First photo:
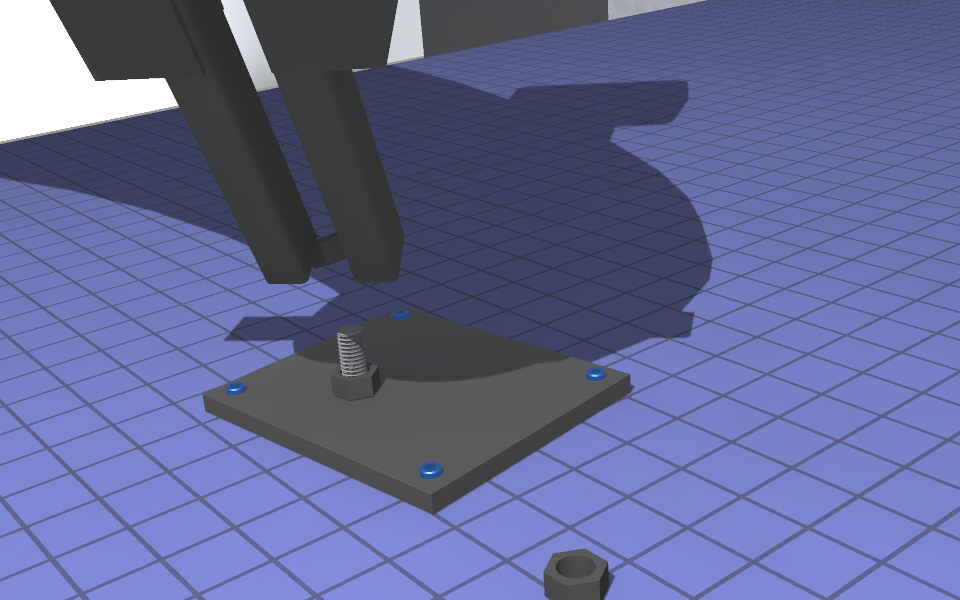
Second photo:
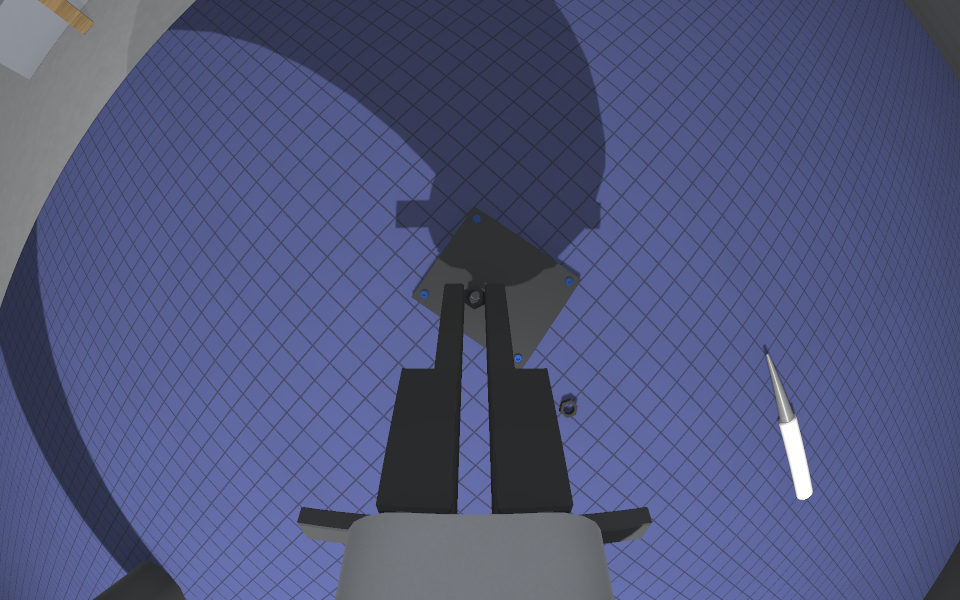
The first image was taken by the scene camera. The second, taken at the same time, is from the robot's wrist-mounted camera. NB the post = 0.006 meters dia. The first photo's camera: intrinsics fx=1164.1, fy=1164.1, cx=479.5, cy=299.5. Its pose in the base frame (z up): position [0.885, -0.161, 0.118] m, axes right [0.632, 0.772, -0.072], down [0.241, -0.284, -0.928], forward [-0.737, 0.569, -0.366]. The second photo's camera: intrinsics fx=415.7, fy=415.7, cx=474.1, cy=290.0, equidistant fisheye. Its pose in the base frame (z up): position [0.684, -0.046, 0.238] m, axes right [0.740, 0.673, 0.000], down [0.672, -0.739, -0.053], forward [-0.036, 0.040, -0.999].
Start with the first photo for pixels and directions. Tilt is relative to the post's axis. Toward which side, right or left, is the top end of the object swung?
left
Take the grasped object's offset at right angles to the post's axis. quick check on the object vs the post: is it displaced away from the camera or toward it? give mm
toward the camera, 3.0 mm
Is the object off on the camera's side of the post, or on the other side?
the camera's side
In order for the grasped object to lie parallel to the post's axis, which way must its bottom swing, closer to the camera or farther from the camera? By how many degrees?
12 degrees farther
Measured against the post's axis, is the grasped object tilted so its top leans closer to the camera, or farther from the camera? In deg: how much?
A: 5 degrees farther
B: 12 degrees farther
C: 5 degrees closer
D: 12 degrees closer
B
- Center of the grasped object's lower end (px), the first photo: [337, 259]
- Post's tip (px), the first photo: [349, 329]
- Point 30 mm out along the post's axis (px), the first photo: [333, 199]
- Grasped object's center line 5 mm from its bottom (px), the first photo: [328, 237]
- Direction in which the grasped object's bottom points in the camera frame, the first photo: [0.35, 0.92, 0.19]
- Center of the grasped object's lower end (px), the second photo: [476, 298]
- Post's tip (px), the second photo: [475, 293]
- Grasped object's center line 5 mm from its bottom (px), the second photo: [472, 296]
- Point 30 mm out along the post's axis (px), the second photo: [475, 290]
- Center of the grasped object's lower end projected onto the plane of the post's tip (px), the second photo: [476, 299]
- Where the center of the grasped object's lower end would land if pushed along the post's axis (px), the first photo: [347, 334]
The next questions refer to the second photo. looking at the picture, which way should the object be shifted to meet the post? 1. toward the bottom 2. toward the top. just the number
2
